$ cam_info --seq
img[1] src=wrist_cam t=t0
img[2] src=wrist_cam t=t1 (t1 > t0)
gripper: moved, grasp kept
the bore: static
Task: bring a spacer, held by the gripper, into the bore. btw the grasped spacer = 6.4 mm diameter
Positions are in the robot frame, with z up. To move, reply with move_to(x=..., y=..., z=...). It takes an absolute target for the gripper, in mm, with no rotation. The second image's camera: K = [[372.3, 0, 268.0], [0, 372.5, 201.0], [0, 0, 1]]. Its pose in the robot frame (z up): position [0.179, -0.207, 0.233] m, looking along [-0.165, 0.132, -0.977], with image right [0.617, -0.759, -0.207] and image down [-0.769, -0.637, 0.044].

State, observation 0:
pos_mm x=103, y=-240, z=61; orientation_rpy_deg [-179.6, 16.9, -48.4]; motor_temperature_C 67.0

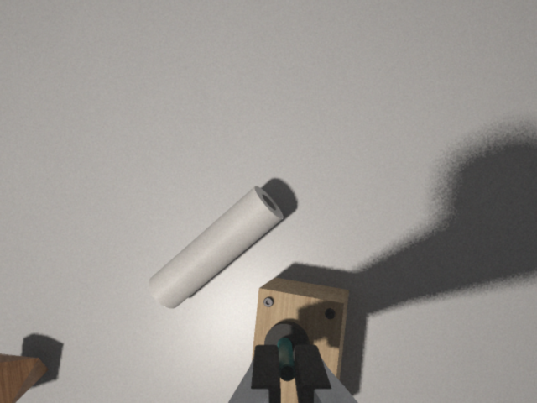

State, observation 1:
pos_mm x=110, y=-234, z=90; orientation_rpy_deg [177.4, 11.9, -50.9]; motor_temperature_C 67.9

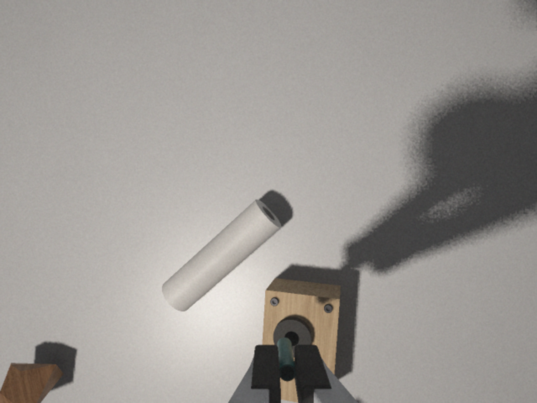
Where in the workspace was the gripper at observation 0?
x=103, y=-240, z=61
